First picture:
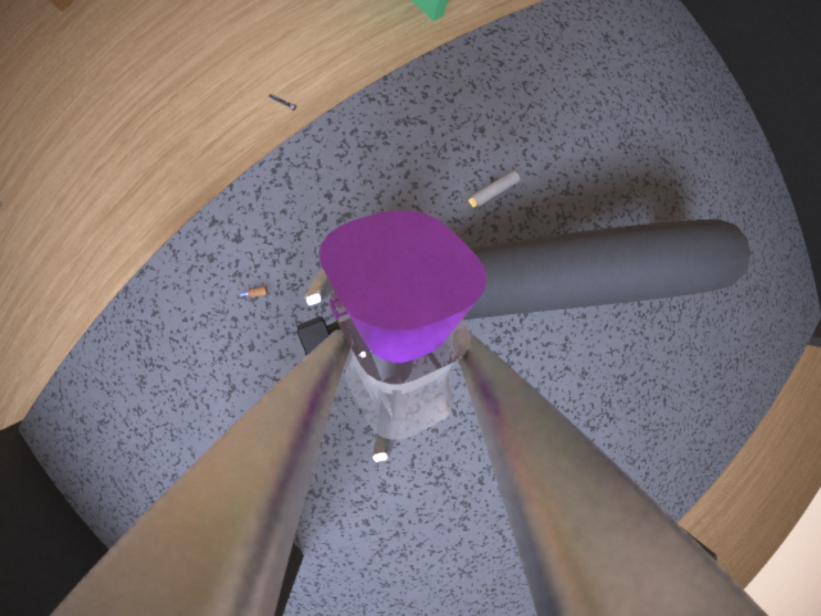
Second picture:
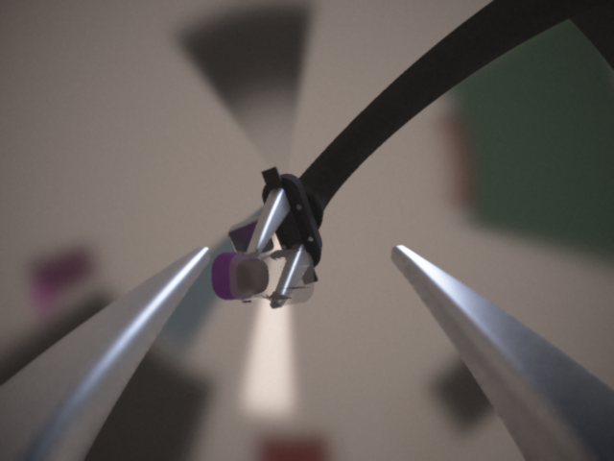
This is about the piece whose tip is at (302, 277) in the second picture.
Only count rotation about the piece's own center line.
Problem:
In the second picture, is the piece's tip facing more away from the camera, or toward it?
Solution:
toward
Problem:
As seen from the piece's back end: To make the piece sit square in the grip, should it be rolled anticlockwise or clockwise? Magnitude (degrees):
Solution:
28° clockwise
